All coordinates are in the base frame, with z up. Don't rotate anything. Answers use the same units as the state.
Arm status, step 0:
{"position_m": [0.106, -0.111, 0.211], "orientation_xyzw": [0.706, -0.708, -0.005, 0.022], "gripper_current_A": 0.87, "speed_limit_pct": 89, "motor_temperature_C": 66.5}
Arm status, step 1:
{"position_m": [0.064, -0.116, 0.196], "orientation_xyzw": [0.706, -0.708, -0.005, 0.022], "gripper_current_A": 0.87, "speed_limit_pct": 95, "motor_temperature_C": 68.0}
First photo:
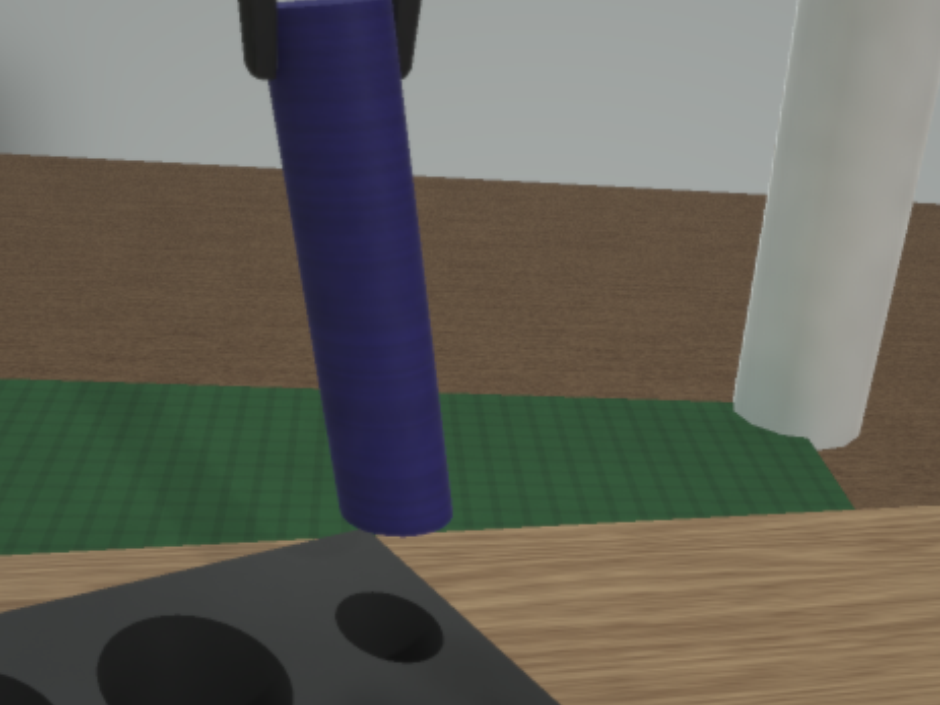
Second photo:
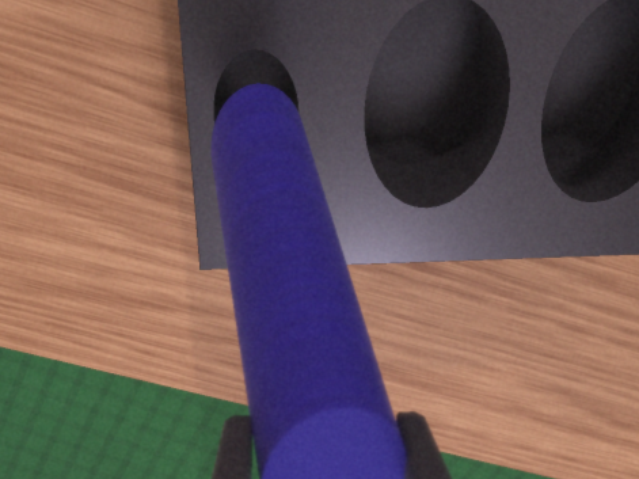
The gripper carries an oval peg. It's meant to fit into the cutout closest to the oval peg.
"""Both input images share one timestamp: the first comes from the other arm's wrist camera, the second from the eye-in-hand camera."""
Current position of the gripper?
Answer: [0.064, -0.116, 0.196]
